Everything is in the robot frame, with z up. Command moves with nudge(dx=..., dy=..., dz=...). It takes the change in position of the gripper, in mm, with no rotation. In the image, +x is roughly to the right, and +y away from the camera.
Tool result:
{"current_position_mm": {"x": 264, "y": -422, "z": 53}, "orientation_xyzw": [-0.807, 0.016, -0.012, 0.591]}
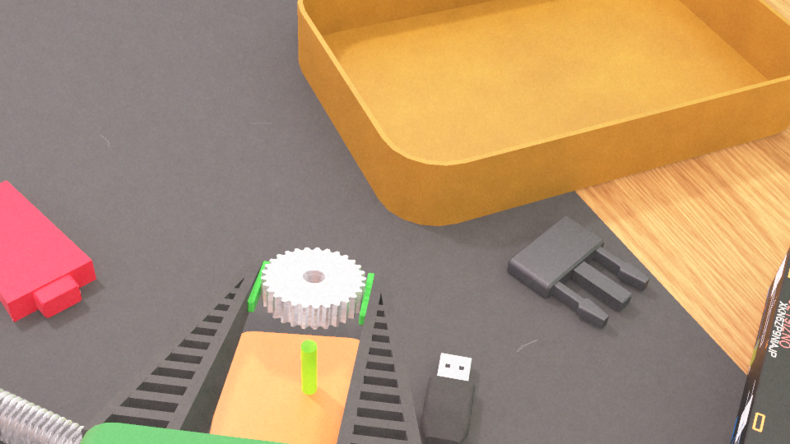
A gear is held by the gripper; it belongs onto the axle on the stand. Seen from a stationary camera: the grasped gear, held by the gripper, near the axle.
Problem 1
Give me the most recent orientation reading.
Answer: [-0.807, 0.016, -0.012, 0.591]

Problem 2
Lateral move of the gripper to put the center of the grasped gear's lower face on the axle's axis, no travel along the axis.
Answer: nudge(dx=-1, dy=-1, dz=0)
